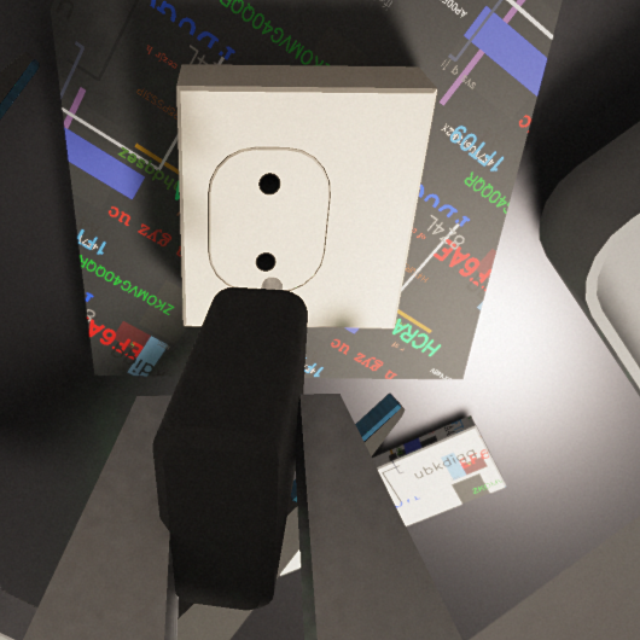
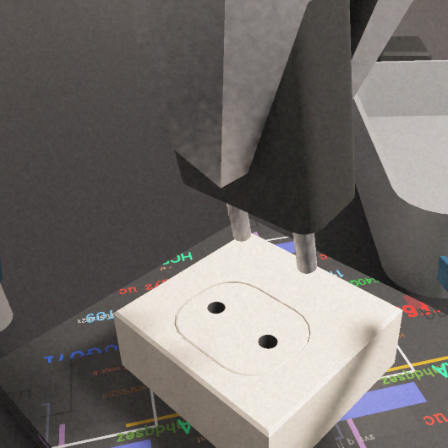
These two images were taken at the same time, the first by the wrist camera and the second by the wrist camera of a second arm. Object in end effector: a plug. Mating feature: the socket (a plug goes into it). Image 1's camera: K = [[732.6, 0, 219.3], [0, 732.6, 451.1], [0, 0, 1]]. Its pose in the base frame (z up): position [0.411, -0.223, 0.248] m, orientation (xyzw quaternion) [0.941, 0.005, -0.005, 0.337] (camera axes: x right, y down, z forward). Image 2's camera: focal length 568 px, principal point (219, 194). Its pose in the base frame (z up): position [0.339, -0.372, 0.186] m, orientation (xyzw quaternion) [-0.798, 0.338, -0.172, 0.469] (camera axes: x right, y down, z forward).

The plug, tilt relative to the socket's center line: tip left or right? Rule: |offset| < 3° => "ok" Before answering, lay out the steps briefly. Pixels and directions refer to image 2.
Tip at (273, 251)
20 mm back along its center line: (263, 182)
If it were straight, that would be at (274, 175)
The difference has a component of 11.3 px left
At about 4.77 px/mm, that's 11.3 / 4.77 = 2.4 mm
Its tail end leans asin(2.4 / 20) = 7° that way, so its tip points right
So: right

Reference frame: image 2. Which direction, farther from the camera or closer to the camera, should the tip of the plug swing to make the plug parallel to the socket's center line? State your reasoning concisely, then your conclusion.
If it were straight, the plug would be seen about 54° from end-on
It's seen about 47° from end-on
Its tail end leans 54 - 47 = 7° closer to the camera, so its tip points farther from the camera
So: closer

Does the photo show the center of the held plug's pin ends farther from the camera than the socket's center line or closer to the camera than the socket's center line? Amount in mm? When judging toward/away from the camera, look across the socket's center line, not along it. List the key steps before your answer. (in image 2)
Image 2: tip at (273, 251), socket at (241, 323)
Image 1: tip at (271, 326), socket at (267, 224)
Let g be the gap along the axis, d the offset away from image 2's camera, and s the offset to the right in image 2
s ≈ 8.2 mm
In image 2 it looks 16.0 mm out along the axis: 0.73 g + 0.68 d - 0.02 s = 16.0
In image 1 it looks 20.9 mm out along the axis: 0.38 g - 0.53 d + 0.76 s = 20.9
Solving: g = 28.7 mm, d = -7.1 mm
So: 7.1 mm closer

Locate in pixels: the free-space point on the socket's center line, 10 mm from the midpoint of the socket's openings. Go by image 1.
(269, 241)

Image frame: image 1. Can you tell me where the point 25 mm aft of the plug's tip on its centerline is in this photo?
(254, 391)

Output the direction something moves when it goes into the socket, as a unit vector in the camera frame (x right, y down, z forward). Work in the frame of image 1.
[0.01, -0.64, 0.77]

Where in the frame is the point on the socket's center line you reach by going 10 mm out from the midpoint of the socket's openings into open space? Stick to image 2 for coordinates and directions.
(240, 294)

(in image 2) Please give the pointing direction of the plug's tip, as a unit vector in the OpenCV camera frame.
[0.17, 0.79, 0.60]

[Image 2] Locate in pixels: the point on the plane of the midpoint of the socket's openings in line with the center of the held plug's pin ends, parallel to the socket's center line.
(272, 343)

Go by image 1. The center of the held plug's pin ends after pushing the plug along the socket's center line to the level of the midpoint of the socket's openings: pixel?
(266, 267)

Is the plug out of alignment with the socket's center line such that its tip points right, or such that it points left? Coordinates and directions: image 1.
right

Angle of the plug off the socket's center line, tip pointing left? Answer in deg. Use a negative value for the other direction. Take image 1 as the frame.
-10
